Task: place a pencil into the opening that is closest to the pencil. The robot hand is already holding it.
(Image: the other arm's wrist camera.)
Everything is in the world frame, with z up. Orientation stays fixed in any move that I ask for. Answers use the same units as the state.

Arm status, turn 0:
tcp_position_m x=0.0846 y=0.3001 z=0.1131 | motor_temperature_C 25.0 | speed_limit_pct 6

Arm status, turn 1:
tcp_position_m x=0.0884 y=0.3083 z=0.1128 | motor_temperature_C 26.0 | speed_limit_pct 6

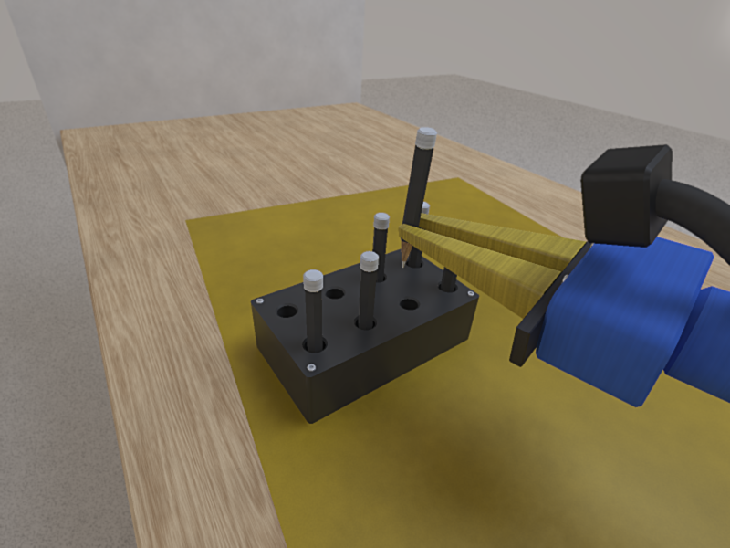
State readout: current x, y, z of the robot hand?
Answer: x=0.0884 y=0.3083 z=0.1128
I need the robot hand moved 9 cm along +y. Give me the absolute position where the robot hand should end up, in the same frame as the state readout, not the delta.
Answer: x=0.0884 y=0.3983 z=0.1128
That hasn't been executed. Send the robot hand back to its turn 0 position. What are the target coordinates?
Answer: x=0.0846 y=0.3001 z=0.1131
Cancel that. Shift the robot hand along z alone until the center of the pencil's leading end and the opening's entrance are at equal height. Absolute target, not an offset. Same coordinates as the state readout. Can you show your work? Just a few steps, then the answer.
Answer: Now at x=0.0884 y=0.3083 z=0.1128
Move by x=0.0000 y=0.0000 z=-0.0301
x: 0.0884 + 0.0000 = 0.0884
y: 0.3083 + 0.0000 = 0.3083
z: 0.1128 - 0.0301 = 0.0827
=> x=0.0884 y=0.3083 z=0.0827
